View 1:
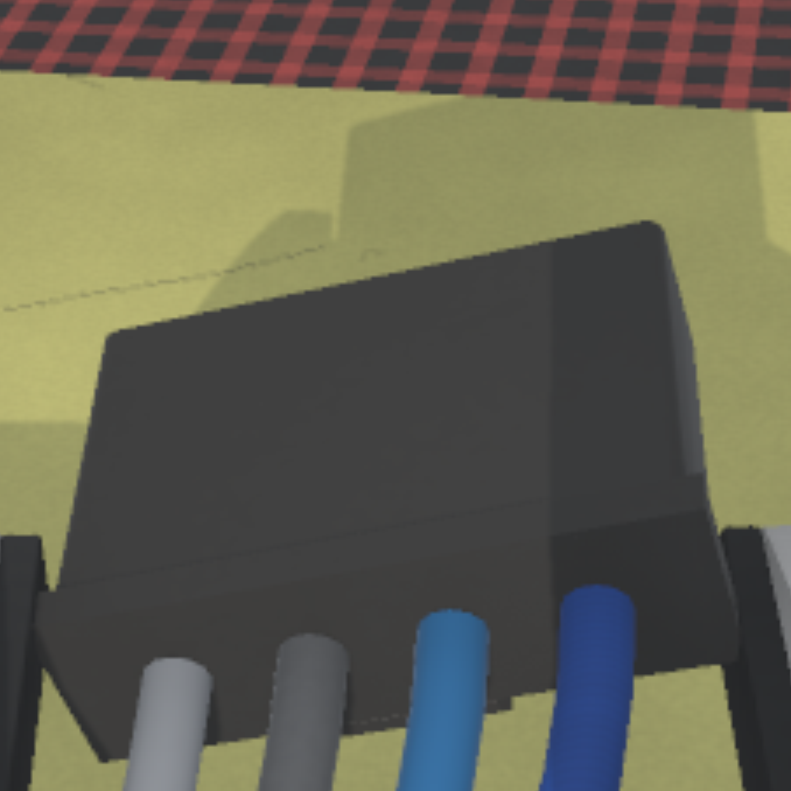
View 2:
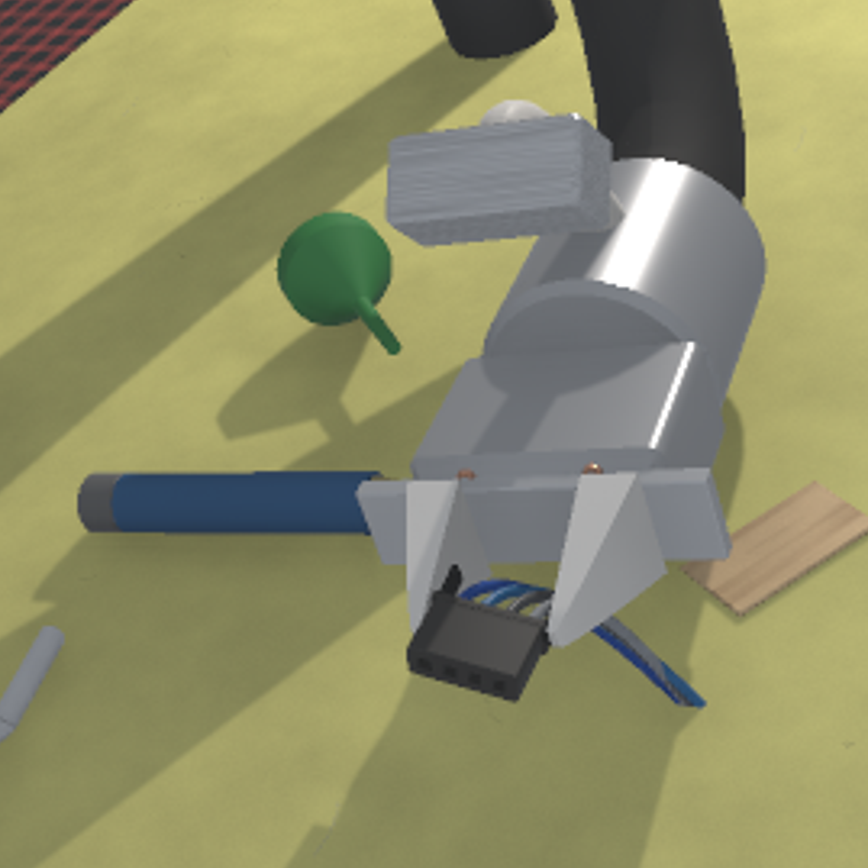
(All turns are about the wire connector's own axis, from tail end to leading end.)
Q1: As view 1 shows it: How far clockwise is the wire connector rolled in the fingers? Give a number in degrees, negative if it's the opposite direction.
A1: -17

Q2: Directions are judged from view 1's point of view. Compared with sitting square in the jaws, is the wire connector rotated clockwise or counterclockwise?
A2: counterclockwise

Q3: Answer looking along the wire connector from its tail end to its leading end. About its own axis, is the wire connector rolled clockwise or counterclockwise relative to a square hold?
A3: counterclockwise

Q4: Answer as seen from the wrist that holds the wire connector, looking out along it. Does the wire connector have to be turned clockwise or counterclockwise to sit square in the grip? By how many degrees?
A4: 17 degrees clockwise
